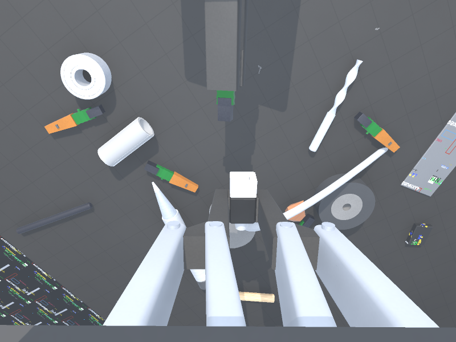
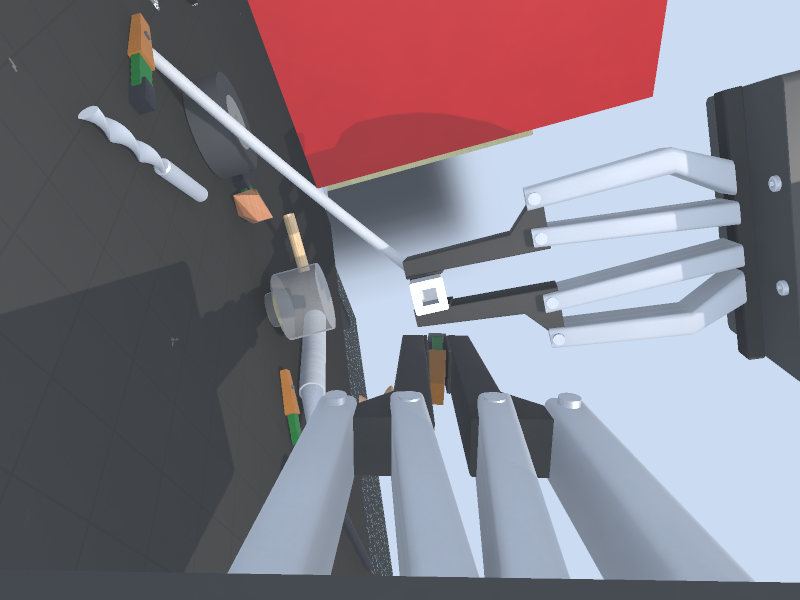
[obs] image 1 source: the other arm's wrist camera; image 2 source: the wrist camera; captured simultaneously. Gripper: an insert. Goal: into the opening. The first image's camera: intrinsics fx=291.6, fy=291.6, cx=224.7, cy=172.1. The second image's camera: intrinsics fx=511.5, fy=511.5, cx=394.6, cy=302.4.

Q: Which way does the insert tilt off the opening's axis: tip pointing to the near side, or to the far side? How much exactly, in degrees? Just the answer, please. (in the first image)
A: Near side, 2°

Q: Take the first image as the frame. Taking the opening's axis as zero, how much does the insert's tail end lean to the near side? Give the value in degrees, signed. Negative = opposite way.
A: -2

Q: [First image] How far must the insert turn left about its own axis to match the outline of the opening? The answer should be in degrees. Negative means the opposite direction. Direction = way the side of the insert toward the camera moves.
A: -14

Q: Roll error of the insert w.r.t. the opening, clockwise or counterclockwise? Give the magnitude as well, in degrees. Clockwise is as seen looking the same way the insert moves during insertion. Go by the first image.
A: Clockwise, 14°
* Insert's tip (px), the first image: (225, 120)
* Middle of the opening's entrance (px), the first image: (243, 176)
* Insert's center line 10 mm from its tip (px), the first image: (225, 98)
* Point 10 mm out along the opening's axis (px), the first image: (243, 158)
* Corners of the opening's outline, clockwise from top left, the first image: (236, 174), (248, 174), (250, 179), (237, 179)
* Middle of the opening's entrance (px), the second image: (429, 296)
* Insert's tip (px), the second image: (436, 341)
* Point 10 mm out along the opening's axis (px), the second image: (430, 302)
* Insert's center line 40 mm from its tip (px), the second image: (436, 387)
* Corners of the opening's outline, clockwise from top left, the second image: (419, 290), (435, 287), (439, 302), (423, 306)
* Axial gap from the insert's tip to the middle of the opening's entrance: 29 mm
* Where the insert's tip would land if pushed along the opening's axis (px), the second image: (433, 319)
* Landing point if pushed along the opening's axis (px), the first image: (224, 176)

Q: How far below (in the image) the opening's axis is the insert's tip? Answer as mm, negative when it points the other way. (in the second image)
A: 9
